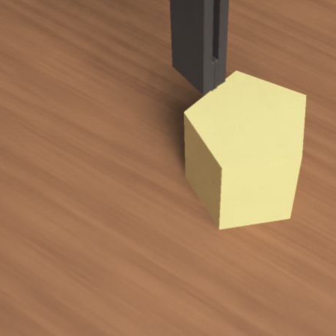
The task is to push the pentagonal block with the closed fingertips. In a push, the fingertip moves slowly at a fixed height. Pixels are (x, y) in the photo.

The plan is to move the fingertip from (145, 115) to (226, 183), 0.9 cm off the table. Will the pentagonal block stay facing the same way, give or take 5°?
No.
